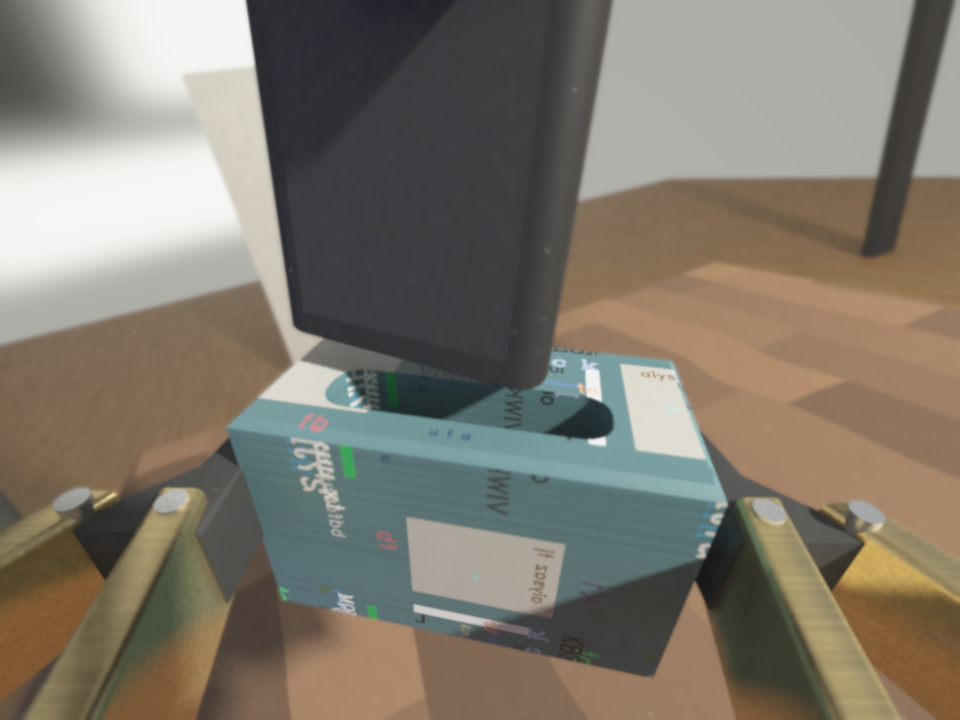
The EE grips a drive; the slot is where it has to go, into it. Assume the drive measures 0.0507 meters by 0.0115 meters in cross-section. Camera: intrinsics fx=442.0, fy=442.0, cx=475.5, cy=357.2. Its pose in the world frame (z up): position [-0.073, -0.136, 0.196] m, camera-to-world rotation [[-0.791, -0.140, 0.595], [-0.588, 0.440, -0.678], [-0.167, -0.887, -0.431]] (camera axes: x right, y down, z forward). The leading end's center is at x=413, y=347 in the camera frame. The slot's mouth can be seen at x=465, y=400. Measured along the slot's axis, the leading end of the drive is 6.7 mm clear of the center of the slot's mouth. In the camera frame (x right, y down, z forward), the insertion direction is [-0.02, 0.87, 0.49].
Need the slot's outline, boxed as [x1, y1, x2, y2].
[324, 370, 614, 438]
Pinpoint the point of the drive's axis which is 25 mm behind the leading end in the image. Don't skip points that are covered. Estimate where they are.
x=413, y=208
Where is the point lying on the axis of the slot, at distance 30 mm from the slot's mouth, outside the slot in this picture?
x=466, y=232
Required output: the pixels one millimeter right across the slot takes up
5.6
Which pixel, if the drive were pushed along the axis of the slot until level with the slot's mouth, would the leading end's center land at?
x=415, y=377
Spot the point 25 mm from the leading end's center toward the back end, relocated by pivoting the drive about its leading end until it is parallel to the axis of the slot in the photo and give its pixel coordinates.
x=405, y=208
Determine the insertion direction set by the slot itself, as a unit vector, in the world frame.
[0.19, 0.06, -0.98]
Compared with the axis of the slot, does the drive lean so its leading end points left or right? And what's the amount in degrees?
3° left
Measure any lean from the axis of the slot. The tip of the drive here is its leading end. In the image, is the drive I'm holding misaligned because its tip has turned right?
No
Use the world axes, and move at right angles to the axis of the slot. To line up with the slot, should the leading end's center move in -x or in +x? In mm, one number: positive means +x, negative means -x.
-12.2
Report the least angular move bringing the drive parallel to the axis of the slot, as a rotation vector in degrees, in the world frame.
[-2, 2, 0]
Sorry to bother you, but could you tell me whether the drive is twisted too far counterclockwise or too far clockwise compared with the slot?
Clockwise
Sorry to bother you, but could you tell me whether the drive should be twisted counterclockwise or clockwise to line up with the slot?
Counterclockwise
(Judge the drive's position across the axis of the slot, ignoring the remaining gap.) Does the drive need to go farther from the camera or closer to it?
Closer to the camera, by 8.3 mm.
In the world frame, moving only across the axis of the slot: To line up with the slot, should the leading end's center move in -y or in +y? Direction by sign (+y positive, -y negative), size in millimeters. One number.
0.3
